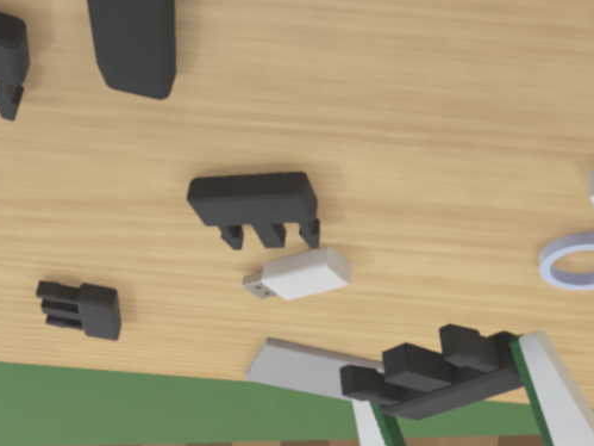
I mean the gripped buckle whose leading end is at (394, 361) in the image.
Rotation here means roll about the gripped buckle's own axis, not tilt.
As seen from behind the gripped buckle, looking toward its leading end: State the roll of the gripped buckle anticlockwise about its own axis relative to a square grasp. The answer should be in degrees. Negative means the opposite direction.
-5

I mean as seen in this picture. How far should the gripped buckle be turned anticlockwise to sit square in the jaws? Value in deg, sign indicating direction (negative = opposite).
-5

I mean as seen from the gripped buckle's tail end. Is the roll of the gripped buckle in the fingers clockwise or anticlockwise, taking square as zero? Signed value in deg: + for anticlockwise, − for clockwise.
-5

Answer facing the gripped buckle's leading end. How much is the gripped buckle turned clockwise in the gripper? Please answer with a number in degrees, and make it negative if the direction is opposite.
-5
